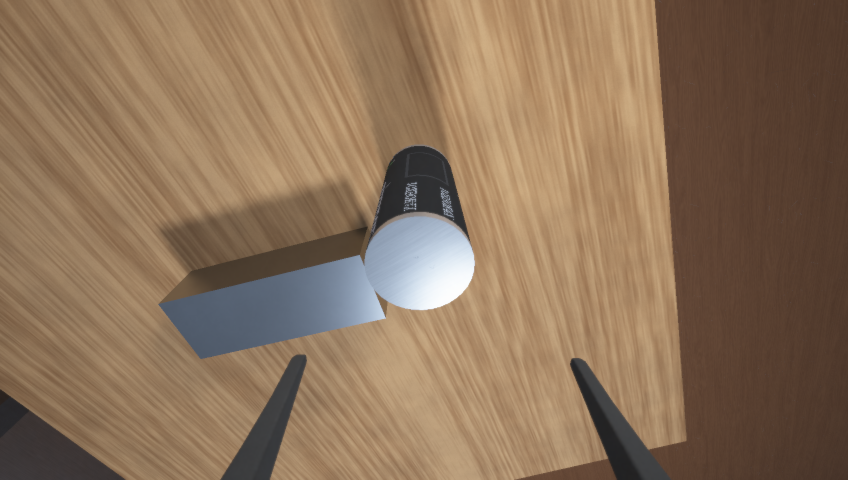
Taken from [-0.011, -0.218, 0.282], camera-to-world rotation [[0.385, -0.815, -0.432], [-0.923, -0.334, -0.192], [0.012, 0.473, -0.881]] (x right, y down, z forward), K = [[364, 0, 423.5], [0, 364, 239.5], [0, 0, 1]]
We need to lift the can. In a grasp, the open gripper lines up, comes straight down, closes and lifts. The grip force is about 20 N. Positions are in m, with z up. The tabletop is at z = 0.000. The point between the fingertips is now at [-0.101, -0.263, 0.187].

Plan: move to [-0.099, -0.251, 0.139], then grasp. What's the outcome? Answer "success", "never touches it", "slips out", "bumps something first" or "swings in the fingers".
never touches it
